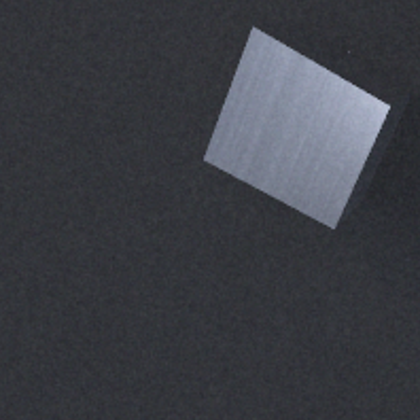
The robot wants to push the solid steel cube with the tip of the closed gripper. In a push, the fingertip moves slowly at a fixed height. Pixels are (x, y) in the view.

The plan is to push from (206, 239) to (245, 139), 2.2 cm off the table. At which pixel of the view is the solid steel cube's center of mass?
(314, 123)

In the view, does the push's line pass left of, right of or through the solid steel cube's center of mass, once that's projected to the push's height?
Left of it

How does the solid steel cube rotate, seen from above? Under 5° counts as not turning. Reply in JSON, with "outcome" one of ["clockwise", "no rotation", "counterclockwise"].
{"outcome": "clockwise"}
